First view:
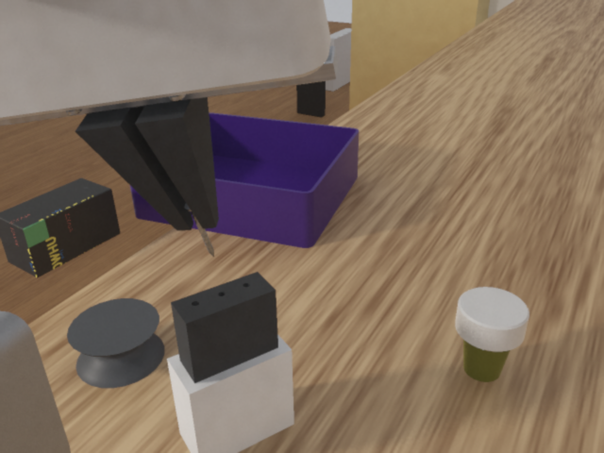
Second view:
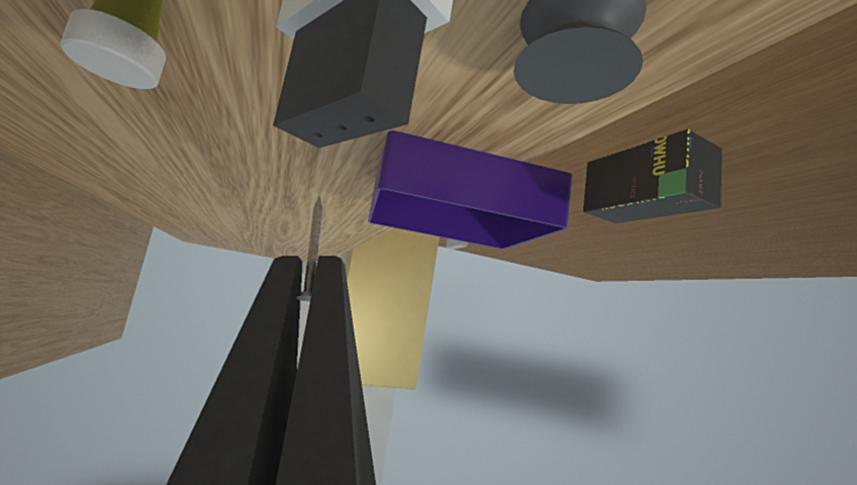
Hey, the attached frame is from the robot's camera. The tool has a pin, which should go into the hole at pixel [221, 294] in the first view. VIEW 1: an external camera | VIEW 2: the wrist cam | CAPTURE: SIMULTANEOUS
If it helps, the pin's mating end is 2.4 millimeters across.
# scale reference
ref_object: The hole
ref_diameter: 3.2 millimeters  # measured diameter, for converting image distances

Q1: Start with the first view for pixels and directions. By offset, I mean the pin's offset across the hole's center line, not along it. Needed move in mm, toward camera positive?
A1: -5.4 mm
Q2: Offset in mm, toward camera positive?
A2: 5.4 mm
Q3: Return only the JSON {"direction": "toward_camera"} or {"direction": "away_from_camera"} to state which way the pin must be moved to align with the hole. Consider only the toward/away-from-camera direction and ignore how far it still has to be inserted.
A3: {"direction": "away_from_camera"}
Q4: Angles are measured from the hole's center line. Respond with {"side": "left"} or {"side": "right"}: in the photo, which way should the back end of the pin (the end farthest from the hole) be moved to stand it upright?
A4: {"side": "right"}
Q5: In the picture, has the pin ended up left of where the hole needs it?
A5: Yes
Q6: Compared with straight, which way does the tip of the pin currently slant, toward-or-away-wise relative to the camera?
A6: Away from the camera
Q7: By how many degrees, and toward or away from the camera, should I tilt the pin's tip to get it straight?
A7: 10 degrees, toward the camera.
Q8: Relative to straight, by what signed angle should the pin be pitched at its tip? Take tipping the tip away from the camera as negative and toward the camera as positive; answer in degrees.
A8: +10°
